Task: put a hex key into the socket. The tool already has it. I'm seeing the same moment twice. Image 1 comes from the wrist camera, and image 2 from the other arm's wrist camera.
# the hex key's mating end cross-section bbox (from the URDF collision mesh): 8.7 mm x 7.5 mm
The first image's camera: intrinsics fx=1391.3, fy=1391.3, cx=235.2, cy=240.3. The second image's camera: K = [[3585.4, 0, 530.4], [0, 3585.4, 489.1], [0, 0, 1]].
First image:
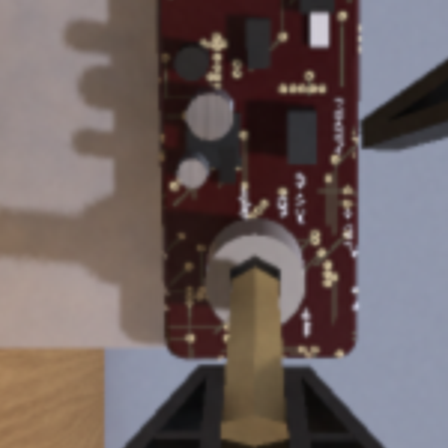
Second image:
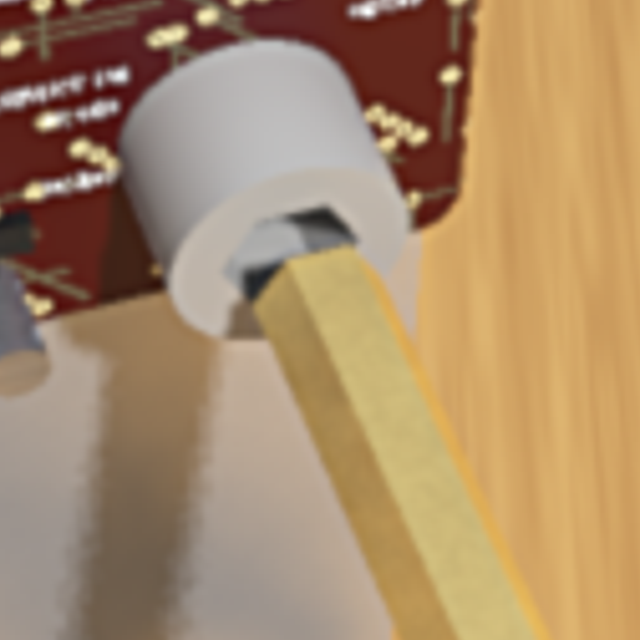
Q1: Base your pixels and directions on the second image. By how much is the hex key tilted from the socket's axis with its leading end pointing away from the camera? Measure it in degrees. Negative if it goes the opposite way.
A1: 0

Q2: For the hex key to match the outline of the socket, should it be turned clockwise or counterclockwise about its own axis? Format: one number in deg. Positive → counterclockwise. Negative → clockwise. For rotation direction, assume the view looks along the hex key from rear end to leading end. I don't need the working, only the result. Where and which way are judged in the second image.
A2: 1
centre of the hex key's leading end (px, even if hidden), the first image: (254, 292)
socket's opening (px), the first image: (255, 283)
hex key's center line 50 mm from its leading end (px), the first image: (254, 410)
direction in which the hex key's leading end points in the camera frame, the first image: [0.02, -0.26, 0.97]
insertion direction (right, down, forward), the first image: [0.01, -0.25, 0.97]
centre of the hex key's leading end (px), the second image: (314, 285)
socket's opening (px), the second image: (290, 255)
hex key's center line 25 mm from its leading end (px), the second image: (452, 587)
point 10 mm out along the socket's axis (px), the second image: (341, 370)
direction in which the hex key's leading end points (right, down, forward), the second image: [-0.36, -0.76, 0.54]
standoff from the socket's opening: 2.8 mm
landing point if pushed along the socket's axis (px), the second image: (300, 253)
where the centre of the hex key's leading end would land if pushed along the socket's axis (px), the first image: (254, 287)
